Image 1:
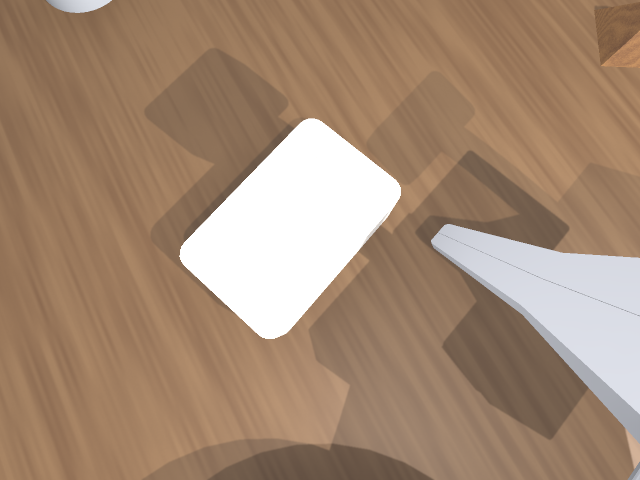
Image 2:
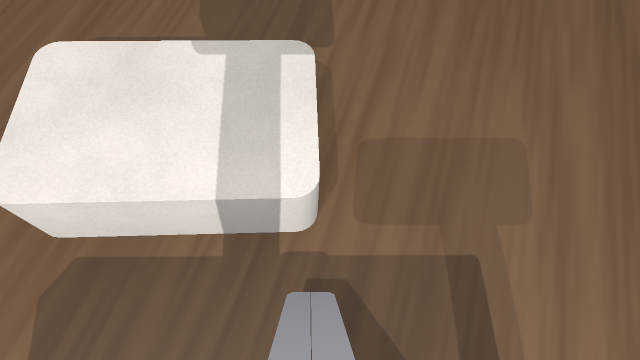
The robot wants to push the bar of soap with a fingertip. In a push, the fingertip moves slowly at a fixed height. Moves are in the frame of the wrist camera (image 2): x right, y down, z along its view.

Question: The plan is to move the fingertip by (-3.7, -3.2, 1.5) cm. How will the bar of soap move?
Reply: It slides along with almost no turn.

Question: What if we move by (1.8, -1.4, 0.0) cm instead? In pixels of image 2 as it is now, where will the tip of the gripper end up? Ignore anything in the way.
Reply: (374, 244)
